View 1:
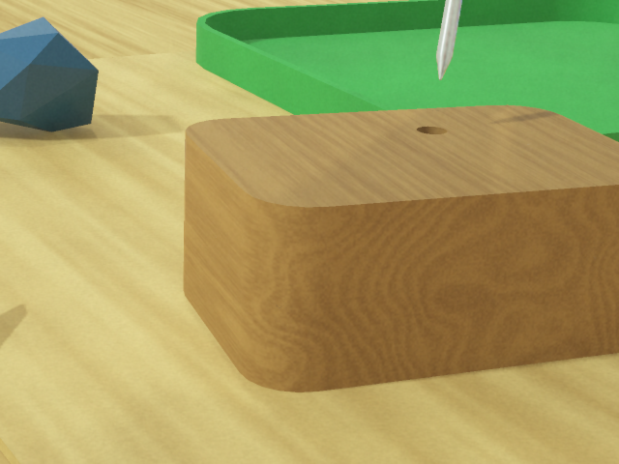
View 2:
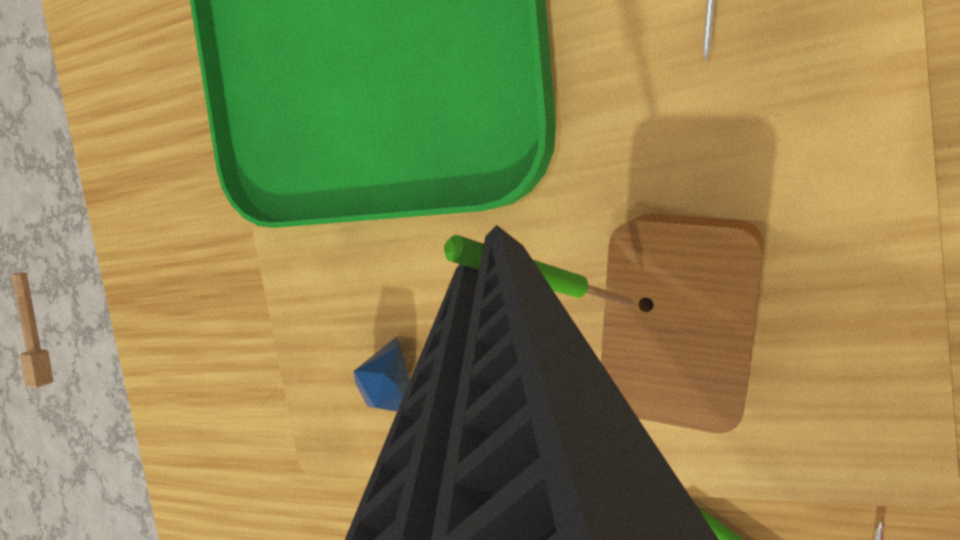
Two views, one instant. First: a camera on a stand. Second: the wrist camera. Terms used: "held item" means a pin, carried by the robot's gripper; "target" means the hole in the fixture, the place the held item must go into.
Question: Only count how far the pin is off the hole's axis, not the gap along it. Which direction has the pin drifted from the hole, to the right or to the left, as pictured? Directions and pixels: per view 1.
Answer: It has drifted to the right.

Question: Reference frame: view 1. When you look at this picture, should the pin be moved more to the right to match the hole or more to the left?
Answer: left

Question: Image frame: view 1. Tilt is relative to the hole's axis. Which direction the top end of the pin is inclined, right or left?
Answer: It is inclined to the right.

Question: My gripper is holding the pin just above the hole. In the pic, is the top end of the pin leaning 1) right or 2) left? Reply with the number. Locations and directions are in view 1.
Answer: 1

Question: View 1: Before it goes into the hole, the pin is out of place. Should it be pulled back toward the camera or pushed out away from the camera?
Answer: Pulled back

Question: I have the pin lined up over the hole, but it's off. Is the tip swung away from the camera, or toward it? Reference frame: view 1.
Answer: Toward the camera.

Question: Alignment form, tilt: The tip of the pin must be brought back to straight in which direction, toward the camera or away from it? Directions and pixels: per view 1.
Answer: The tip must be brought back 31° away from the camera.

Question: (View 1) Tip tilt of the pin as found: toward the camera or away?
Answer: As found, the tip is tilted 31° toward the camera.
